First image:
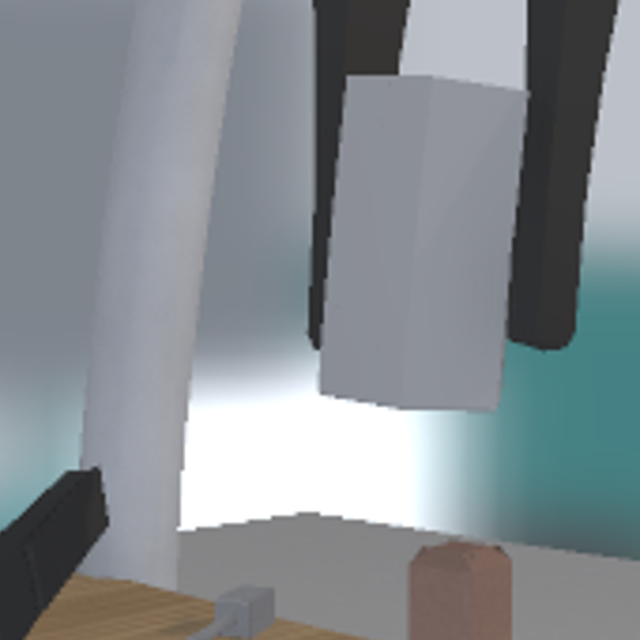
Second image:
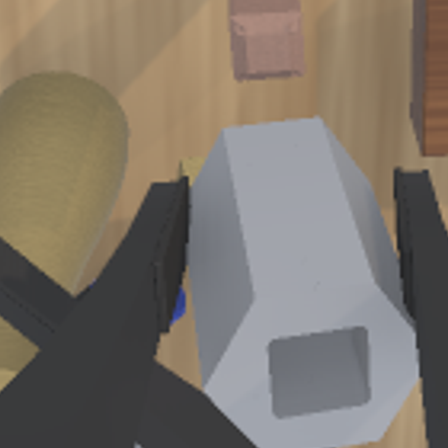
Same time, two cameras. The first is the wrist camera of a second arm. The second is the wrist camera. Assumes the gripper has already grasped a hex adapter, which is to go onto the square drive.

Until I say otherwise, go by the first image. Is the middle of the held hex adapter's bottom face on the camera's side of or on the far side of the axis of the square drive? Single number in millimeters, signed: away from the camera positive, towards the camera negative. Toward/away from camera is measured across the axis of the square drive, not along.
-8.3
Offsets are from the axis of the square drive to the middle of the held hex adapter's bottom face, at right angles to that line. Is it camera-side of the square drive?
Yes.
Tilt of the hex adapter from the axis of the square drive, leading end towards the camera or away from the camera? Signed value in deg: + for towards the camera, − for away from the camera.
-3
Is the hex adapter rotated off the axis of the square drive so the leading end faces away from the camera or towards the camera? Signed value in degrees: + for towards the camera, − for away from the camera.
-3
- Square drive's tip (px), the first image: [461, 546]
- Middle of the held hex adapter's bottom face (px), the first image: [411, 397]
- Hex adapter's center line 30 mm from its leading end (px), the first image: [436, 132]
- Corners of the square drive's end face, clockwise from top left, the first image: [416, 547], [452, 538], [505, 545], [470, 554]
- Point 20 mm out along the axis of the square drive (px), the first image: [463, 381]
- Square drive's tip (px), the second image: [268, 52]
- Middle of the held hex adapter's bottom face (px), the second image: [276, 192]
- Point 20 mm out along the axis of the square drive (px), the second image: [273, 123]
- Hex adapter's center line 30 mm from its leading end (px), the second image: [312, 342]
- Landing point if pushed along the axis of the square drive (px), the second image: [271, 122]
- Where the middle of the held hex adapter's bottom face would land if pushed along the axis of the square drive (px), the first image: [410, 558]
